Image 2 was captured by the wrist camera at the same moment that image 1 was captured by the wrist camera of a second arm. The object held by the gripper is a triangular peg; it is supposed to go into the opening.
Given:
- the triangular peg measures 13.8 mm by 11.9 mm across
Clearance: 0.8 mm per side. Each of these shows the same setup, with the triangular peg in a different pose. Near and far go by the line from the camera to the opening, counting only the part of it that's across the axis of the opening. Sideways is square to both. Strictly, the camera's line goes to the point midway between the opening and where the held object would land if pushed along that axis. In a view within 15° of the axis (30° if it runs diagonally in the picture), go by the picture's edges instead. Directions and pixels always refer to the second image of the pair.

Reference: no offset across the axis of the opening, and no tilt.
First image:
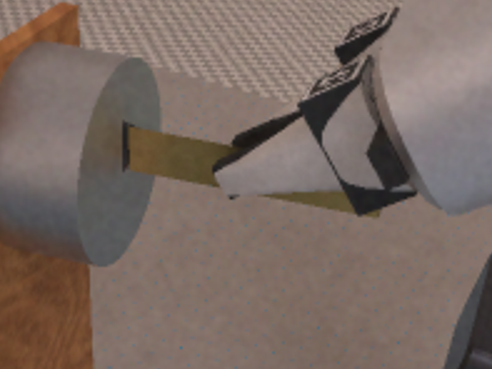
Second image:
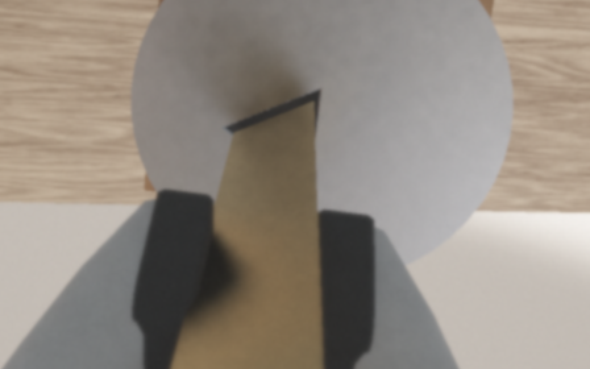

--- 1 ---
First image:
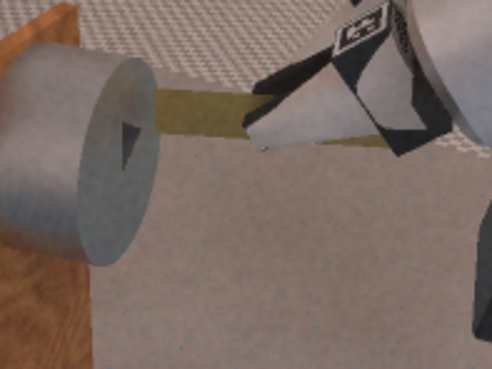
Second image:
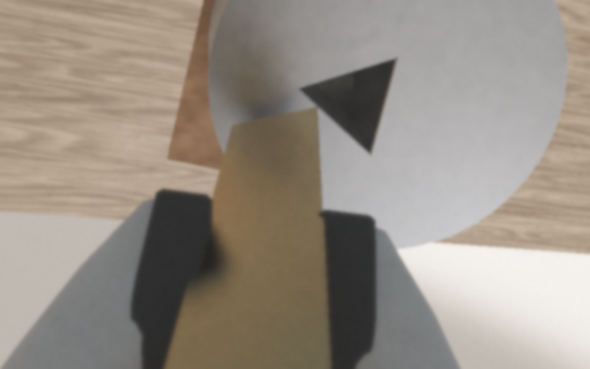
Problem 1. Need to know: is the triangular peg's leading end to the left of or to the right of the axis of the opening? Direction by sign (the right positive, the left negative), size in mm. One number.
-13.4

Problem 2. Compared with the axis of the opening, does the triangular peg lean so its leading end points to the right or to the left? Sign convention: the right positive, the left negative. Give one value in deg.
8
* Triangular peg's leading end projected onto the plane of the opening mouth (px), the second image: (278, 128)
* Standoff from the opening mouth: 4.0 mm

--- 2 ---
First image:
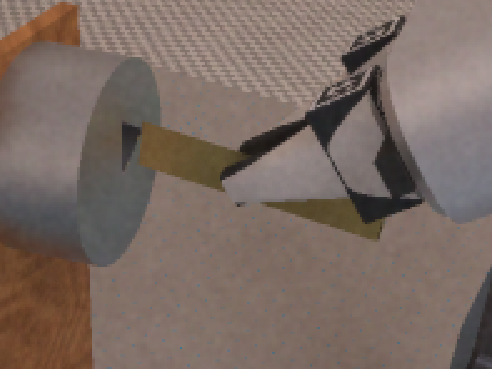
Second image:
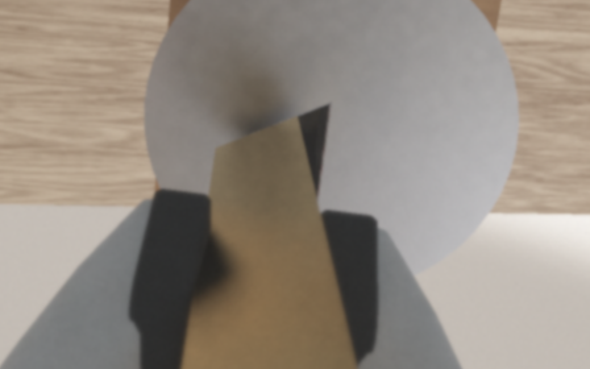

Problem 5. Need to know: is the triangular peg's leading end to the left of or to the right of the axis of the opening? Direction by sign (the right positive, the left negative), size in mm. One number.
-4.4

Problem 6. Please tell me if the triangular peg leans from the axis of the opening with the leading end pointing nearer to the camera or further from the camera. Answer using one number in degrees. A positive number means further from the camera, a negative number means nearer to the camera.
5

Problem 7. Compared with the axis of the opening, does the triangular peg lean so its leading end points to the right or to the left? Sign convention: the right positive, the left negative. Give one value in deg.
-4
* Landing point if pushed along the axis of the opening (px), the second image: (266, 145)
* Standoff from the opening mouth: 3.3 mm

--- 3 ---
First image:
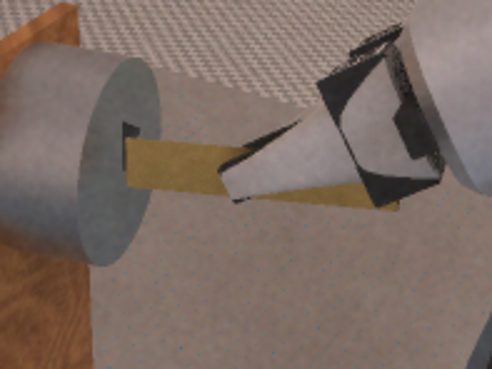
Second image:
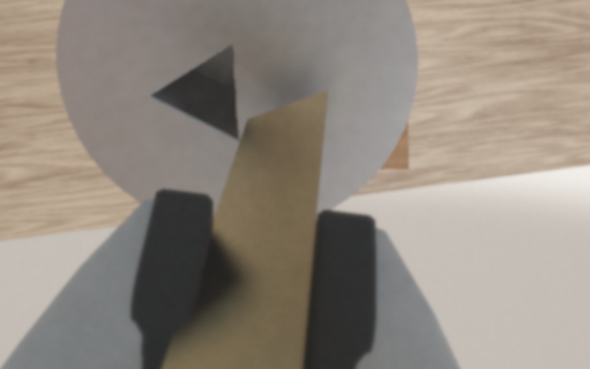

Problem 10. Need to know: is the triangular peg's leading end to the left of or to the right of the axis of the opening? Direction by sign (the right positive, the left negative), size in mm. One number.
15.5

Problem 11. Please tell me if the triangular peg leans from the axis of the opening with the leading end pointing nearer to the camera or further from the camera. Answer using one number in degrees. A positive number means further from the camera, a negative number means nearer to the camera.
-5

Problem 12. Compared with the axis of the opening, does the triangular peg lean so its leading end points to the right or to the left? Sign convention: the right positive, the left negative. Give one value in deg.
3
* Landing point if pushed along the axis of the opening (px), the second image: (298, 109)
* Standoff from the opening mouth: 6.6 mm
